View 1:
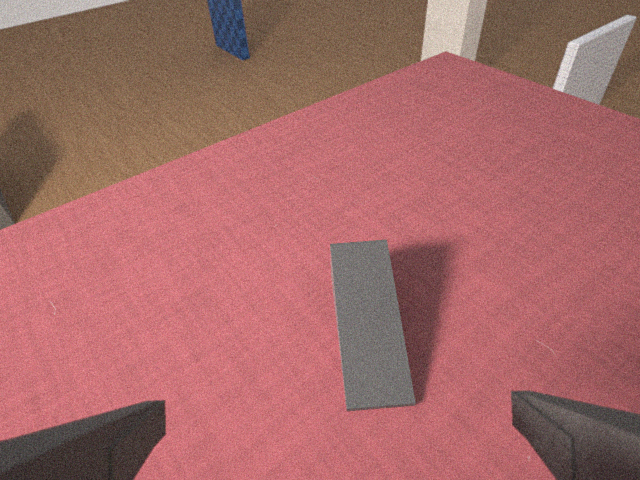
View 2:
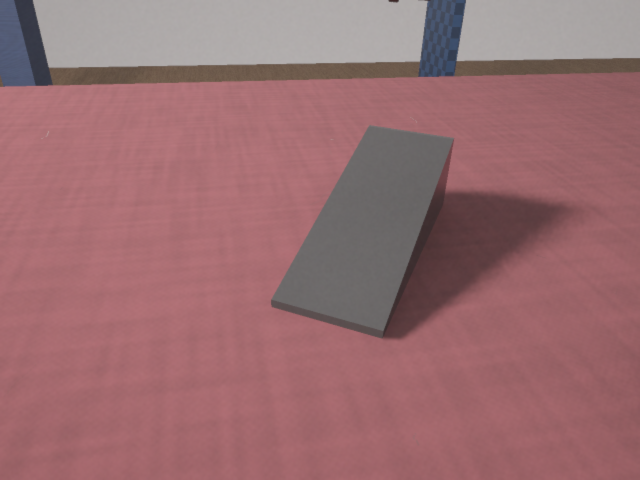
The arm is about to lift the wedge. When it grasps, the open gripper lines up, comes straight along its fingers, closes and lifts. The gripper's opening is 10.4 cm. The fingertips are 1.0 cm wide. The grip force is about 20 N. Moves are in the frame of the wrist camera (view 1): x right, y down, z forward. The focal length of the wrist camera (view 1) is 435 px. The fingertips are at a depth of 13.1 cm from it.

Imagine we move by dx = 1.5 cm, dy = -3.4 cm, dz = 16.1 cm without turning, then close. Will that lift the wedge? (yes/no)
yes

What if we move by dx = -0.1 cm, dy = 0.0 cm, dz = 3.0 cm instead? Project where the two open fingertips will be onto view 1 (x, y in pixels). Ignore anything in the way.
(190, 384) and (471, 376)

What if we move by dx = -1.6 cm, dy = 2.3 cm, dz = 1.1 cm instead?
(129, 472) and (446, 465)

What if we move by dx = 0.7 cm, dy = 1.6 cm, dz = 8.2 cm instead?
(239, 381) and (451, 375)

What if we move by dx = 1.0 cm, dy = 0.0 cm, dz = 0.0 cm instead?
(197, 416) and (543, 408)

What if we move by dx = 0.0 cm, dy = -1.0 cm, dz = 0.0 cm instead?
(166, 383) and (511, 373)

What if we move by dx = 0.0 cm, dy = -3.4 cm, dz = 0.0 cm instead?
(165, 306) and (511, 295)

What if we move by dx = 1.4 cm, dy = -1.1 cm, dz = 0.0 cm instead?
(213, 379) and (559, 370)

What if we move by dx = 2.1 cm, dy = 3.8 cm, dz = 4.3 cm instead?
(255, 468) and (516, 463)
